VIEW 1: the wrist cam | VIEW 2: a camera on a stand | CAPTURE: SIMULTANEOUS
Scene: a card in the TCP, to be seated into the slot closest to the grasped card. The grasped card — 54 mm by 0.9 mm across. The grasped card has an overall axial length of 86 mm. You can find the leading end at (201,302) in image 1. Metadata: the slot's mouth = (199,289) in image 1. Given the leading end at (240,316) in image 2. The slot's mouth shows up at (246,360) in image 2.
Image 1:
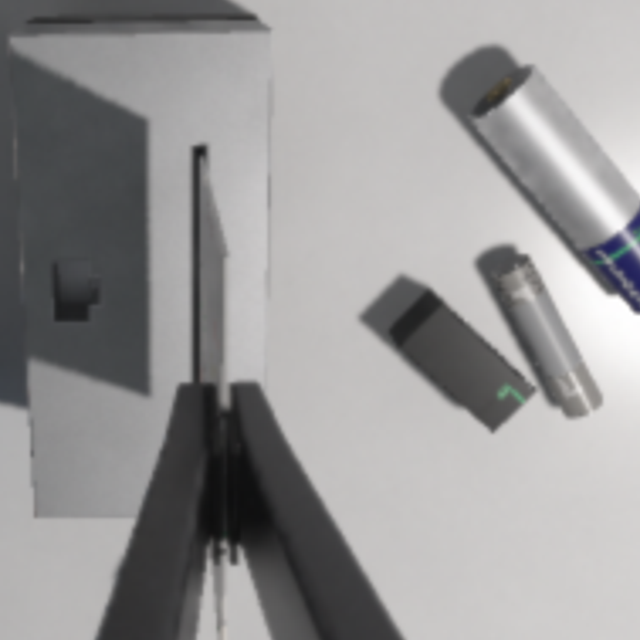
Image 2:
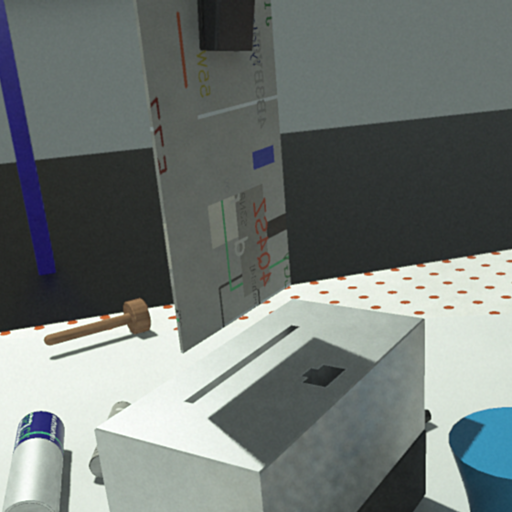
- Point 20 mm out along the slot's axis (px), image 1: (202,315)
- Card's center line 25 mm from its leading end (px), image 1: (206,338)
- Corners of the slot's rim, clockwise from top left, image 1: (190,144), (207,144), (207,423), (191,423)
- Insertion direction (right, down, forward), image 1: [0.01, -0.38, 0.93]
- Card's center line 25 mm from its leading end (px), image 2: (232,230)
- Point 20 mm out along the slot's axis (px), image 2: (240,295)
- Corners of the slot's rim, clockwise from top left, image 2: (182,401), (291,325), (300,326), (192,403)
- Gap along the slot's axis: 14 mm
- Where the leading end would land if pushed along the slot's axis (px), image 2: (245,361)
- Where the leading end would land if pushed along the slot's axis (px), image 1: (199,285)
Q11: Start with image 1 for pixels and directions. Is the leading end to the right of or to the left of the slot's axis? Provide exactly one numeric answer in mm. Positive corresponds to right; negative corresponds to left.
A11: 0
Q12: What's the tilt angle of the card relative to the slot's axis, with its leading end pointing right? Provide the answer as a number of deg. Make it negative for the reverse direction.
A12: -0.1
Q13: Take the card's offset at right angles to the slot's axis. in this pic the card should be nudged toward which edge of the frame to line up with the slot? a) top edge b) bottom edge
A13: b
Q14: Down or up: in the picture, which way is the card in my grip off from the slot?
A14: up
